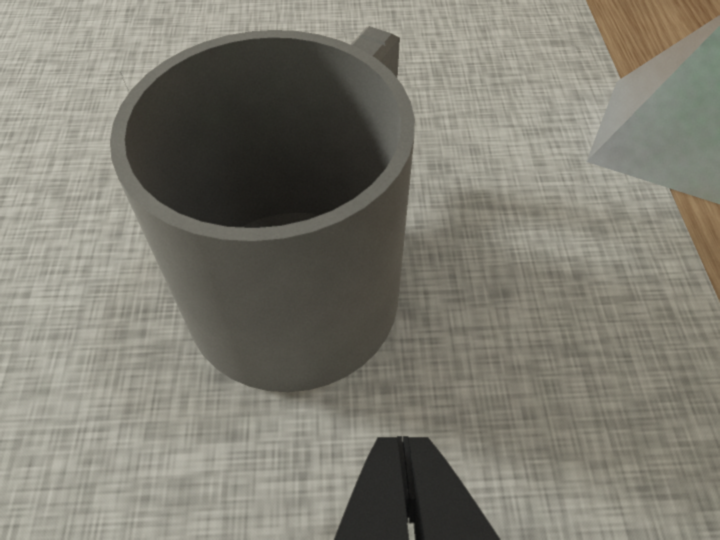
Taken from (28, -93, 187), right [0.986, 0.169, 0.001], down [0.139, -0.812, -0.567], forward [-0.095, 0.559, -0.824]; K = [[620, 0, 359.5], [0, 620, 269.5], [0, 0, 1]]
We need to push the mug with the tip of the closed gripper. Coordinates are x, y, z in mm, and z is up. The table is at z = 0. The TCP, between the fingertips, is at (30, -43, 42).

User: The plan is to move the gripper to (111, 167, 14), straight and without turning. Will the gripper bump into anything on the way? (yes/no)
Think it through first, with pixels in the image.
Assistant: Path of the gripper's tip: (402, 447) to (637, 45)
Height above the table: 42 mm to 14 mm
After 175 mm, a finger hits the steel pyramid at (634, 113).
Answer: yes

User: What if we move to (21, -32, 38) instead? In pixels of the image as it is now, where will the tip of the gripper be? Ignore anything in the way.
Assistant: (370, 405)

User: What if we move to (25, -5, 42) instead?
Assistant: (401, 307)

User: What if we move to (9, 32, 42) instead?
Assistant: (365, 199)

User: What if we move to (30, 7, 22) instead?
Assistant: (419, 311)
